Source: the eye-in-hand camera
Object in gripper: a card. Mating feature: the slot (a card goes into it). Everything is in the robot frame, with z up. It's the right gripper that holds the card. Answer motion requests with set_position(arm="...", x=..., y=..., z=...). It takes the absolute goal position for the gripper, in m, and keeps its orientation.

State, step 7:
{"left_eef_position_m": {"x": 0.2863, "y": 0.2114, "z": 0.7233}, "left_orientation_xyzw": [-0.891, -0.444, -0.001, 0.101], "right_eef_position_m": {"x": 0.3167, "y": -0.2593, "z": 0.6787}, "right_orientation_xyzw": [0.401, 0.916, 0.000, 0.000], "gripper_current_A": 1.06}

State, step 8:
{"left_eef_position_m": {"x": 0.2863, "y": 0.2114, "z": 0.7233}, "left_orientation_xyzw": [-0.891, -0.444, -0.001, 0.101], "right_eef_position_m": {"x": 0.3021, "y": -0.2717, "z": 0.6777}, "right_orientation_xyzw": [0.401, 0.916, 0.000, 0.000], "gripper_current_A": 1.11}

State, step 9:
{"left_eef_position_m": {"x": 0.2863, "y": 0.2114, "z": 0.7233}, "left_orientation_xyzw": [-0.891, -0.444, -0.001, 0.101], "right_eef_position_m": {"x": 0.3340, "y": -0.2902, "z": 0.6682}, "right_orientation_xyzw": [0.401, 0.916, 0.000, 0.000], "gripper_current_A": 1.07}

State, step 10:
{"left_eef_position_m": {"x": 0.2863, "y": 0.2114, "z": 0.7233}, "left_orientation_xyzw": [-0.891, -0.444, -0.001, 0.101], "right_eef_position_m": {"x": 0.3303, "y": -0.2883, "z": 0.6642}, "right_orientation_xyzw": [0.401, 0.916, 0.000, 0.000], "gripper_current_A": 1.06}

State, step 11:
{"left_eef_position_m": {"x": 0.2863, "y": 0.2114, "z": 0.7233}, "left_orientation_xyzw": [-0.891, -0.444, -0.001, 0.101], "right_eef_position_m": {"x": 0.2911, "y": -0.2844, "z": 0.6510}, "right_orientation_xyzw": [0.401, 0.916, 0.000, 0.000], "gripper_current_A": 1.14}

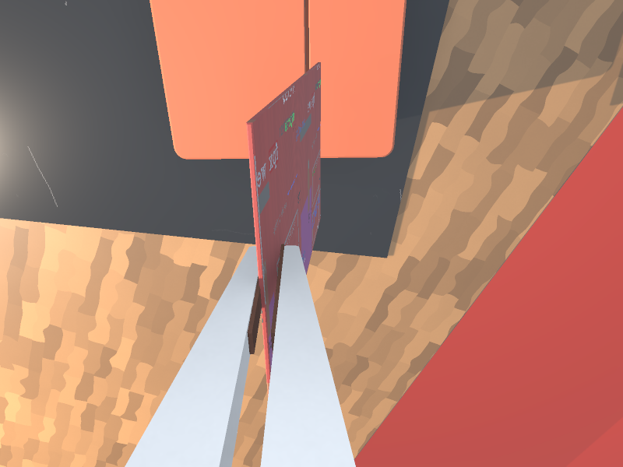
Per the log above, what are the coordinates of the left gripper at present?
{"x": 0.2863, "y": 0.2114, "z": 0.7233}
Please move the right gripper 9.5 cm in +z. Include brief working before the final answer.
Now at {"x": 0.2911, "y": -0.2844, "z": 0.6510}
Move by {"x": 0.0000, "y": 0.0000, "z": 0.0950}
x: 0.2911 + 0.0000 = 0.2911
y: -0.2844 + 0.0000 = -0.2844
z: 0.6510 + 0.0950 = 0.7460
Final answer: set_position(arm="right", x=0.2911, y=-0.2844, z=0.7460)
